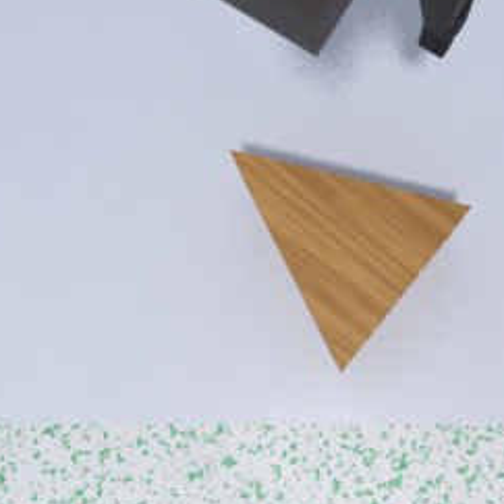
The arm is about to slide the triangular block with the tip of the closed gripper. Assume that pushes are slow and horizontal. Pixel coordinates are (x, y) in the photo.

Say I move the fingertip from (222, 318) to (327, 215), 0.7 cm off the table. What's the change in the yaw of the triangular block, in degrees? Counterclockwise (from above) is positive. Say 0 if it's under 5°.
-46
